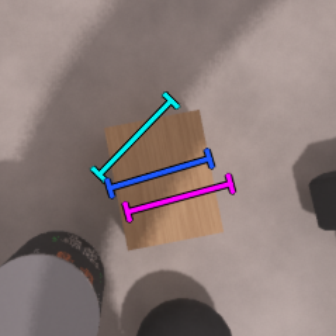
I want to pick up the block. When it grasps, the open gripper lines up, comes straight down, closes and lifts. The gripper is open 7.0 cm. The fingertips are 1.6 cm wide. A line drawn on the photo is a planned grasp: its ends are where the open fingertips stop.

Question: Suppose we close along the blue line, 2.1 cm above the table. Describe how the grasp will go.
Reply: It's held firmly, and lifts cleanly.
